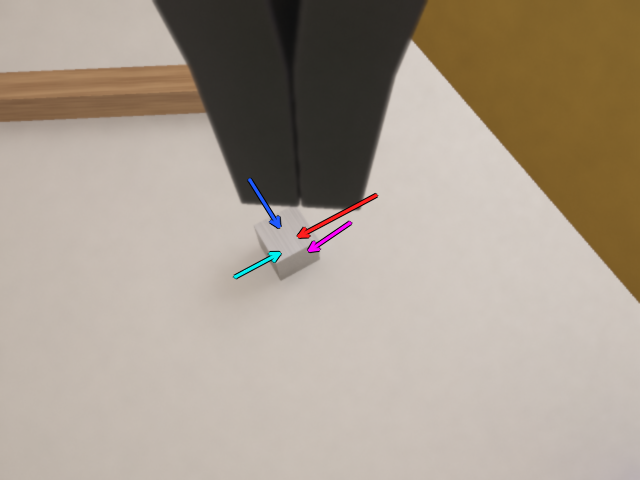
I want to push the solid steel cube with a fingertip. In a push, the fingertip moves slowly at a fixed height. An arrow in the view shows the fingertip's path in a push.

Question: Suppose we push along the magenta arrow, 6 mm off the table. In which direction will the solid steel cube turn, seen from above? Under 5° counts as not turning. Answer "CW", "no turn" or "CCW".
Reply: CW

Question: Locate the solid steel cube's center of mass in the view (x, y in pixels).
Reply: (287, 243)
